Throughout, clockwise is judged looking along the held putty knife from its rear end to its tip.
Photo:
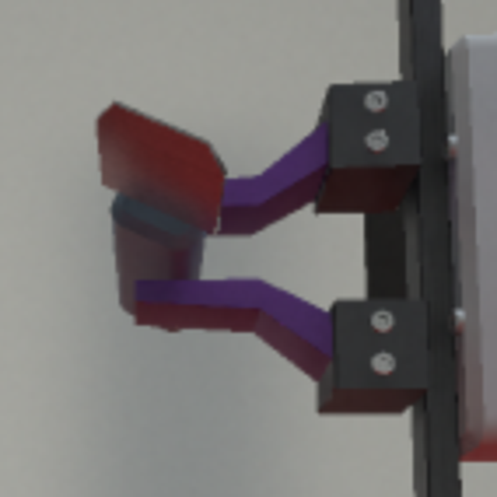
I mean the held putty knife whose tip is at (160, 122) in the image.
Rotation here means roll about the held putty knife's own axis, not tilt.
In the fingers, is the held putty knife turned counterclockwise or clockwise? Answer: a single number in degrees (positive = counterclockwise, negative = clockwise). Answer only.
27
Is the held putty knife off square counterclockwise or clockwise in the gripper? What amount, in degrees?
Counterclockwise, 27°
